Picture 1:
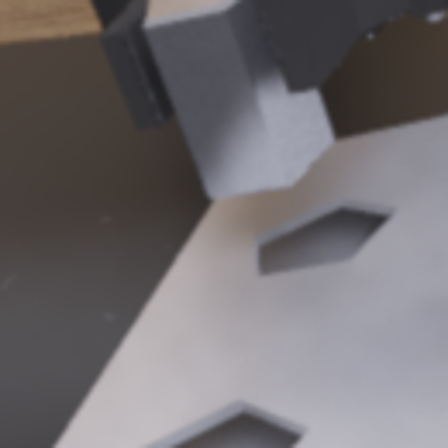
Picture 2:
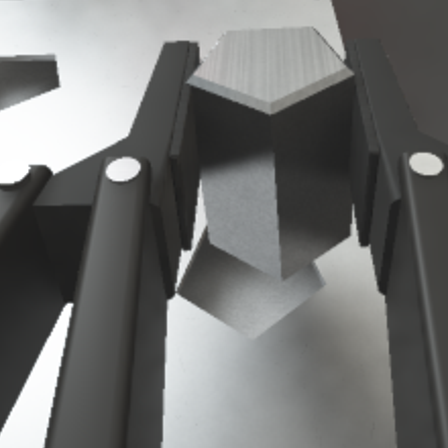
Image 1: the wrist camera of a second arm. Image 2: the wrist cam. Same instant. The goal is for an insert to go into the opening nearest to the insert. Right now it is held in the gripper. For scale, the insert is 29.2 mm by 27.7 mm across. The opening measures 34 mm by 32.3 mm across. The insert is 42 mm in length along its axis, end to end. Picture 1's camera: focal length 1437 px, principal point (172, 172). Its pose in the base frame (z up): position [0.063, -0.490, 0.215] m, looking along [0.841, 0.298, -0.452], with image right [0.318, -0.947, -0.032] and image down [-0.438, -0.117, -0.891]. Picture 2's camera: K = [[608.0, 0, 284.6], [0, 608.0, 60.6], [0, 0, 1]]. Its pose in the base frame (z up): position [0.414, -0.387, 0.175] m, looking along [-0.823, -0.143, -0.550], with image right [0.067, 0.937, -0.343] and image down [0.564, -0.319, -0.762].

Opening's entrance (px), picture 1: (319, 235)
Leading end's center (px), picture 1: (266, 166)
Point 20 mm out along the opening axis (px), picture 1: (288, 152)
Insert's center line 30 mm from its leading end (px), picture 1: (220, 40)
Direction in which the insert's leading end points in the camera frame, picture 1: [0.34, 0.86, 0.39]
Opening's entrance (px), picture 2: (250, 268)
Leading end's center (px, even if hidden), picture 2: (280, 226)
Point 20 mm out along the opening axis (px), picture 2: (248, 208)
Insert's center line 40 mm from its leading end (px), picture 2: (270, 66)
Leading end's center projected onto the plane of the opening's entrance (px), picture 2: (280, 276)
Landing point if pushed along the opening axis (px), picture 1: (293, 235)

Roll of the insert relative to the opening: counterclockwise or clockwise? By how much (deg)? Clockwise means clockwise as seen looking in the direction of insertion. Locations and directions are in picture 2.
Clockwise, 2°

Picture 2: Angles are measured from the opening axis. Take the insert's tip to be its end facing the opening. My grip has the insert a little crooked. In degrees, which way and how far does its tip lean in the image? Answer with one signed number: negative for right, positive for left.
-2°

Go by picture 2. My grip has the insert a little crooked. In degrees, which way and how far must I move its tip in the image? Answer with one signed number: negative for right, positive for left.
2°

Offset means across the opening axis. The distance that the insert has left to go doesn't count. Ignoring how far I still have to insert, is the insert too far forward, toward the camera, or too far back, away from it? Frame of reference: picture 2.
It's too far forward.

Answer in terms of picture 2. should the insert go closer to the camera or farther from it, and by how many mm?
farther from the camera, 2 mm

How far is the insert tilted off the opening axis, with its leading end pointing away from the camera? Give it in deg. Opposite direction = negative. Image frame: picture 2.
-3

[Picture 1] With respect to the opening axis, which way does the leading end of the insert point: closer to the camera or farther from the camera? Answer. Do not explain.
Farther
